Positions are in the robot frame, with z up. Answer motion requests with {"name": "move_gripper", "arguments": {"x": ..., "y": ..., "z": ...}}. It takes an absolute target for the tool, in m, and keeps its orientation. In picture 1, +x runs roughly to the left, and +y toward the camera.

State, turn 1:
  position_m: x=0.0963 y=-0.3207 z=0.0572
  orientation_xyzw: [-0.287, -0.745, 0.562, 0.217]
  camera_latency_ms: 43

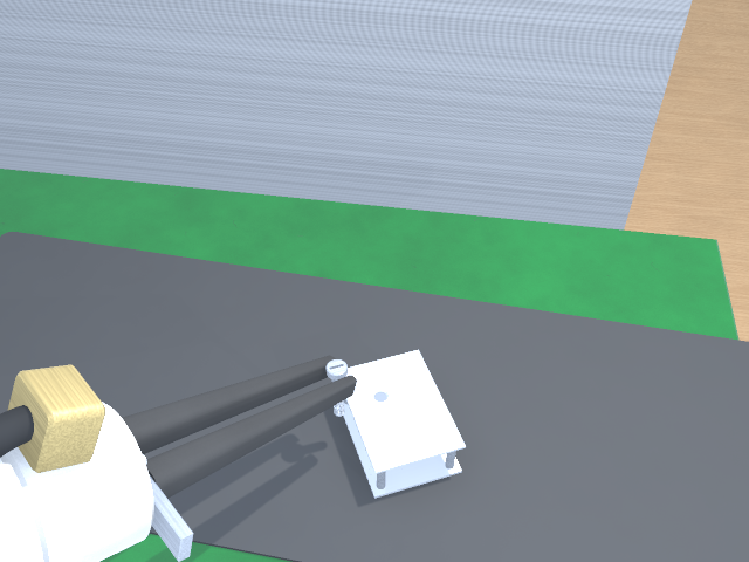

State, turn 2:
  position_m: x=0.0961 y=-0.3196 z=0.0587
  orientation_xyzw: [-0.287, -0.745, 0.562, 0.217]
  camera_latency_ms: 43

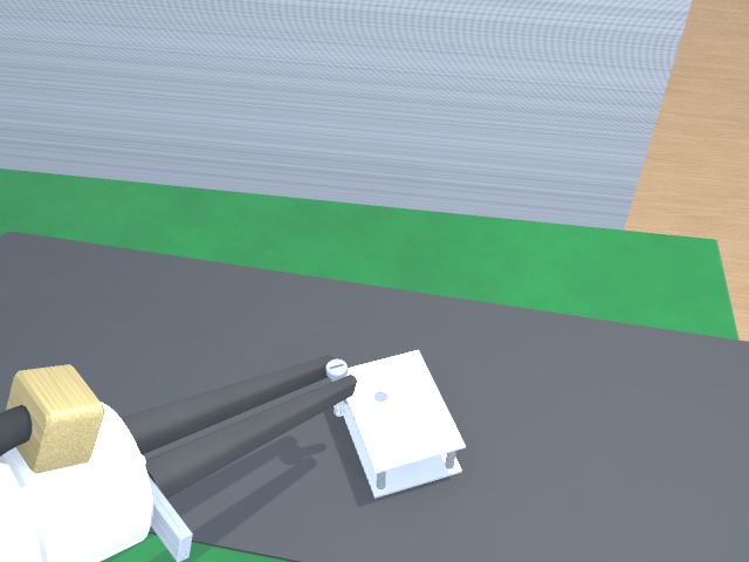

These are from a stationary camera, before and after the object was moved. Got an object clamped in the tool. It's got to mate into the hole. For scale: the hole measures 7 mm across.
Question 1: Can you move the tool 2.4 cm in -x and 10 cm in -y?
{"name": "move_gripper", "arguments": {"x": 0.0721, "y": -0.4196, "z": 0.0587}}

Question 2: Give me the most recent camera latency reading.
43 ms
